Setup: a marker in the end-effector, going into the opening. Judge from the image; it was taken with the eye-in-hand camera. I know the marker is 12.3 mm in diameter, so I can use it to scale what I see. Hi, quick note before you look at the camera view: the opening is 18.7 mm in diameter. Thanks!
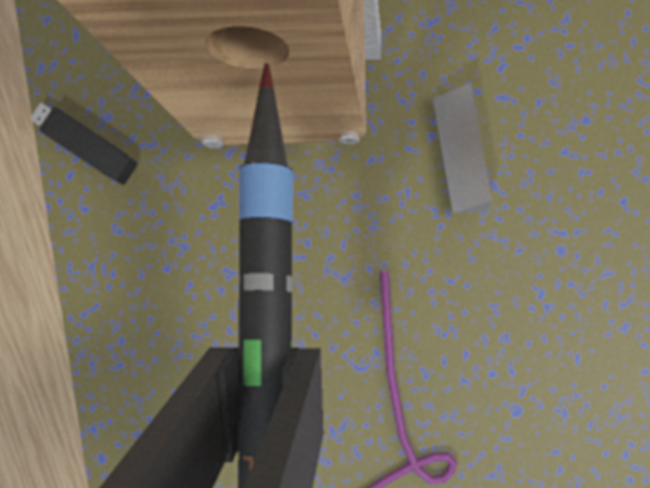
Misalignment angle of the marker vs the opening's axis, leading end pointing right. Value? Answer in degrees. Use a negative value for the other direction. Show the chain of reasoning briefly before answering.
Leading end at [266, 63]
50 mm back along its center line: [265, 278]
If it were straight, that would be at [267, 277]
The difference has a component of 2.1 px left
At about 4.4 px/mm, that's 2.1 / 4.4 = 0.5 mm
Its rear end leans asin(0.5 / 50) = 1° that way, so its leading end points right
Answer: +1

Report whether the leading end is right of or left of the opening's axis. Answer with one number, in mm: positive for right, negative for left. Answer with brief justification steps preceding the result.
Leading end at [266, 63], opening at [248, 48]
Gap along the axis ≈ 1.6 mm
Pushed straight in, it lands at [266, 57]
Its miss has a component of 18.7 px right
Scale that way ≈ 4.47 px/mm
Offset = 18.7 / 4.47 = 4.2 mm
Answer: +4.2

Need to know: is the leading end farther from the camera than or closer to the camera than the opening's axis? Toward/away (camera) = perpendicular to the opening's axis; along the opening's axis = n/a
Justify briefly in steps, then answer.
Leading end at [266, 63], opening at [248, 48]
Gap along the axis ≈ 1.6 mm
Pushed straight in, it lands at [266, 57]
Its miss has a component of 6.6 px farther from the camera
Scale that way ≈ 2.17 px/mm
Offset = 6.6 / 2.17 = 3.0 mm
Answer: farther

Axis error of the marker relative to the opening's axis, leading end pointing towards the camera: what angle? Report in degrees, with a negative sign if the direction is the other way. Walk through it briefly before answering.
If it were straight, the marker would be seen about 64° from end-on
It's seen about 66° from end-on
Its rear end leans 66 - 64 = 2° farther from the camera, so its leading end points closer to the camera
Answer: +2

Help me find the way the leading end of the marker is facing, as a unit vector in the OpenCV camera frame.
[0.01, -1.00, 0.00]

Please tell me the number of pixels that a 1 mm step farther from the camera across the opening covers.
2.2

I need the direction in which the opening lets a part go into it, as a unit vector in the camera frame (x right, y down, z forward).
[-0.01, -1.00, 0.03]
